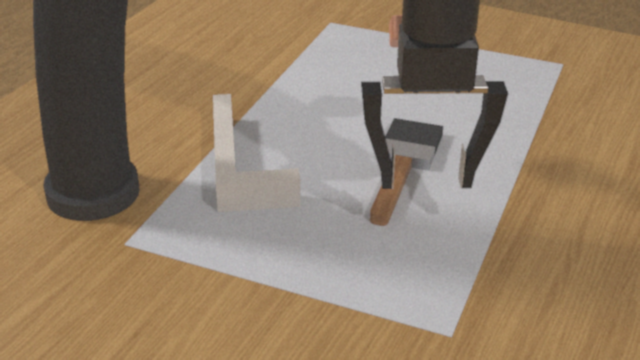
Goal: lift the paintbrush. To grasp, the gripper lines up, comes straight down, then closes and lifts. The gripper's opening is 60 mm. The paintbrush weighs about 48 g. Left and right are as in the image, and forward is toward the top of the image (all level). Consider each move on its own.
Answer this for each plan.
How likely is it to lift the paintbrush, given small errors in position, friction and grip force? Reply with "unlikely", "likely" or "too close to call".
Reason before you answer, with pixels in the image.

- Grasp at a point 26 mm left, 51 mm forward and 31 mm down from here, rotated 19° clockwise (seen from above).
Open fingertips: [361, 173] and [421, 184]
Their height above the table: 21 mm
Way in: clear.
Between the pads: nothing. They close 9 mm short of it.
Answer: unlikely

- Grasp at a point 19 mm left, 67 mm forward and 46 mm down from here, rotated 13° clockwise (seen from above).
Open fingertips: [366, 178] and [427, 186]
Their height above the table: 6 mm
Way in: clear.
The fingers overlap it by 6 mm from their tips.
Width at the pads: 18 mm
Once gripped, the pads press on it head-on.
Weight: about 48 g
Center of mass: [404, 159], 41 mm horizontally from the middle of where it's gripped
The pads can hold that.
Answer: likely

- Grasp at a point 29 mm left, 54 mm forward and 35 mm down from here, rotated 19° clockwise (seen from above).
Open fingertips: [358, 174] and [418, 186]
Their height above the table: 17 mm
Way in: clear.
Between the pads: nothing. They close 5 mm short of it.
Answer: unlikely
